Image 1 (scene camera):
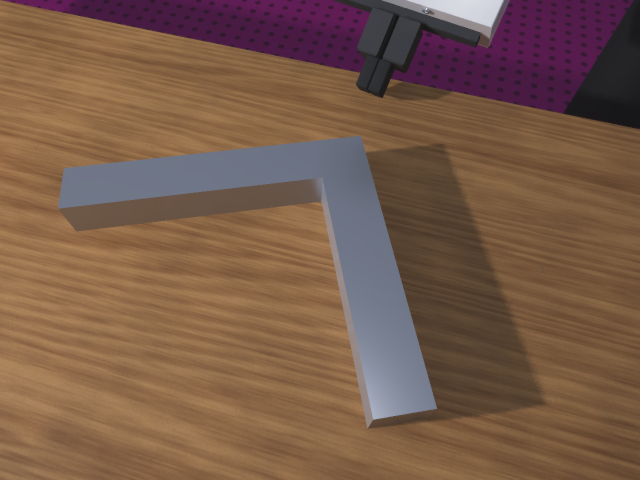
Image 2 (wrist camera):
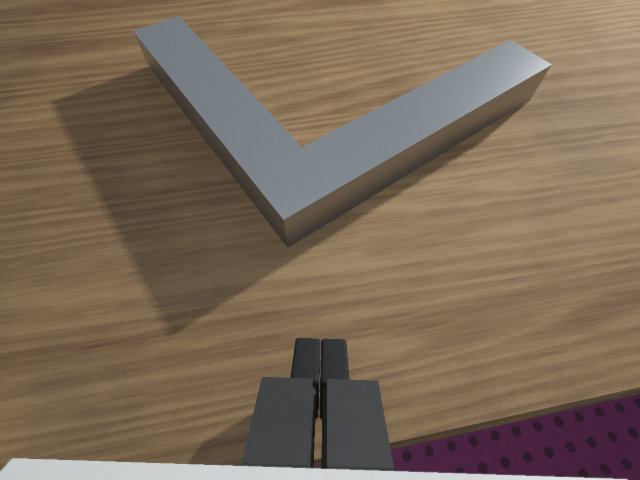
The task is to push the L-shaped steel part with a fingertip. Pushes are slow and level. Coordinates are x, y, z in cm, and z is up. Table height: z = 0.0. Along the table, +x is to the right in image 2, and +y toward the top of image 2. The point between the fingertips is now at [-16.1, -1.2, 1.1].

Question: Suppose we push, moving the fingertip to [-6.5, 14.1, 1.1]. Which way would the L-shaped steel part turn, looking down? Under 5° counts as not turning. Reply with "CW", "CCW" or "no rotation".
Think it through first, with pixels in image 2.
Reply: The push goes from [320, 355] to [492, 72].
In image 2, it goes mostly up.
The center of mass is at [322, 118].
The push's line passes right of the center of mass.
Pushing up, right of the center of mass, turns it counterclockwise.
Answer: CCW

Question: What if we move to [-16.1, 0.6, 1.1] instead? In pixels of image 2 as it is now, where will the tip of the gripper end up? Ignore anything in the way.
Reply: [320, 305]

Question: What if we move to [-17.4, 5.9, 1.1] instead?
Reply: [290, 189]

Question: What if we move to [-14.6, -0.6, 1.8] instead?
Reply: [366, 332]

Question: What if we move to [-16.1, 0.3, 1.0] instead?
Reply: [320, 312]

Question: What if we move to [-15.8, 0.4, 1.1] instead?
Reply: [329, 309]
